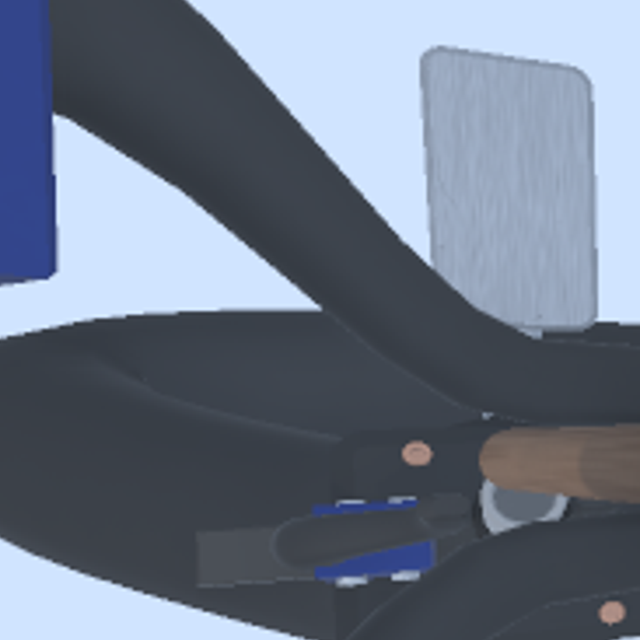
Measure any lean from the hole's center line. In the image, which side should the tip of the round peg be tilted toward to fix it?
Right
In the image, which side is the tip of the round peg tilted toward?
Left
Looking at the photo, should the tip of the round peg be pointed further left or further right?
It should be pointed further right.
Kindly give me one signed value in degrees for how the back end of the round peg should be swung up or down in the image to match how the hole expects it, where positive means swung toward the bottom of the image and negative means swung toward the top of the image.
-7°
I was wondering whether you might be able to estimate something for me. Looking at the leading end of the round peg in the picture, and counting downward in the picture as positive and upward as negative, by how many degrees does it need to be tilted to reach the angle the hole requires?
+7°
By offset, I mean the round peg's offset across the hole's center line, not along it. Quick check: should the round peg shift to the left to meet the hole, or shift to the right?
It should shift to the right.
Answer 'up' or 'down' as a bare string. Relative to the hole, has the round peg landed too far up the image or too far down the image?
up
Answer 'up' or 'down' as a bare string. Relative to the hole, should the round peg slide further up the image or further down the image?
down
